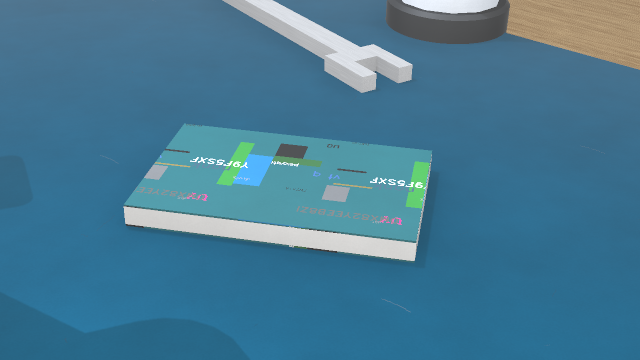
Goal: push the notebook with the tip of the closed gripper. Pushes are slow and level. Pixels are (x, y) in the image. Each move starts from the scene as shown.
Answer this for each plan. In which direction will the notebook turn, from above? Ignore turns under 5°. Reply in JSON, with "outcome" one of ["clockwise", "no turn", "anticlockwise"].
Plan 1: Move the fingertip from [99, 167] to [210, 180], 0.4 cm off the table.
{"outcome": "no turn"}
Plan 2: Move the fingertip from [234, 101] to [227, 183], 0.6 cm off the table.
{"outcome": "anticlockwise"}
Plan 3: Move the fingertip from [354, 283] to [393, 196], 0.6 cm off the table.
{"outcome": "anticlockwise"}
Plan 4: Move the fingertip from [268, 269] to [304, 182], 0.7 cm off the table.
{"outcome": "anticlockwise"}
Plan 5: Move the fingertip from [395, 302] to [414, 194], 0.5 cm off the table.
{"outcome": "anticlockwise"}
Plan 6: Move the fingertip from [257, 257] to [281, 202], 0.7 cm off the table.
{"outcome": "no turn"}
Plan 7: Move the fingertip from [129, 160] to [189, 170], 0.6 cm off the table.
{"outcome": "no turn"}
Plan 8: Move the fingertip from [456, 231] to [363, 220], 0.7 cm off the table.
{"outcome": "clockwise"}
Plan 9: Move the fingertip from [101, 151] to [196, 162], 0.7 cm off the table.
{"outcome": "no turn"}
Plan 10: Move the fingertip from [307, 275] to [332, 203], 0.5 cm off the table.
{"outcome": "anticlockwise"}
